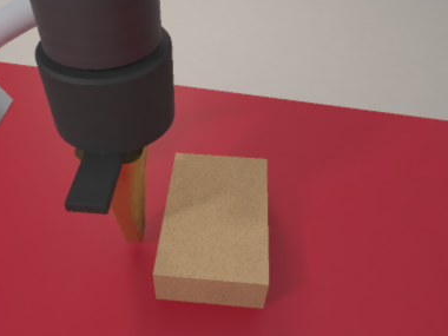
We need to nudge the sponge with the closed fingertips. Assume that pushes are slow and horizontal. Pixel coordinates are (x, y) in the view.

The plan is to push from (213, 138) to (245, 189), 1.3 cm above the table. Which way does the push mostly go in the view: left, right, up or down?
down

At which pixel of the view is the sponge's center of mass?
(215, 223)

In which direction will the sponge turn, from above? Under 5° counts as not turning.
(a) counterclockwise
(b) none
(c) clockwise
c
